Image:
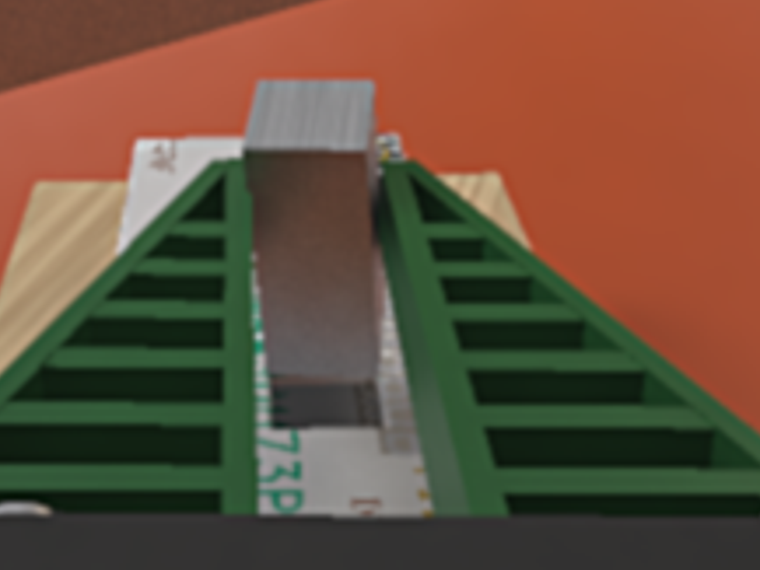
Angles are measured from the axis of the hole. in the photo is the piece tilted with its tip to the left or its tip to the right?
right
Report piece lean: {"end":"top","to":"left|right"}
{"end":"top","to":"left"}
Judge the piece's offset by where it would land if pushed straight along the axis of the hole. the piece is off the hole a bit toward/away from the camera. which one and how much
toward, 2.5 mm
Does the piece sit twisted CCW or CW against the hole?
It sits twisted 9° CW.
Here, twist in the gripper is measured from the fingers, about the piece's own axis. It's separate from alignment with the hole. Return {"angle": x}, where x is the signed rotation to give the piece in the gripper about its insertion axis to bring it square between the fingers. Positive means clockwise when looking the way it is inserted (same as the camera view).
{"angle": -9}
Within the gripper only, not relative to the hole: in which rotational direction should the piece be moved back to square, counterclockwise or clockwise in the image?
Counterclockwise
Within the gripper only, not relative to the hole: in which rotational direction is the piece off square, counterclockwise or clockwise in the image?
Clockwise
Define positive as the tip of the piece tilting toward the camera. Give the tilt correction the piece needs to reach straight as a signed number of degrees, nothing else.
11
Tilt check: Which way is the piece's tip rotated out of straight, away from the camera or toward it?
The tip is rotated 11° away from the camera.
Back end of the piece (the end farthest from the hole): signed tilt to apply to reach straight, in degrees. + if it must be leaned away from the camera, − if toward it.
11°
